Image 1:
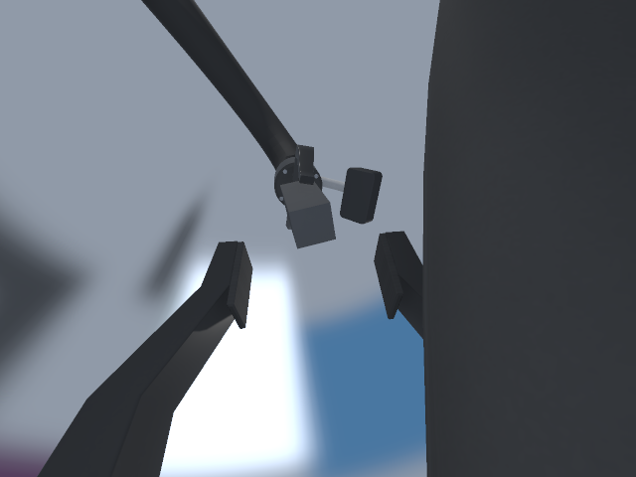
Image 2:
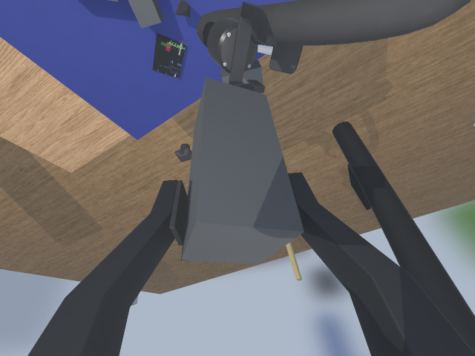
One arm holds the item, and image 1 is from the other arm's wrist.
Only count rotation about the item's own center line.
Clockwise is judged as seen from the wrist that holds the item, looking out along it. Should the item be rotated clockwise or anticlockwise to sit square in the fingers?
anticlockwise
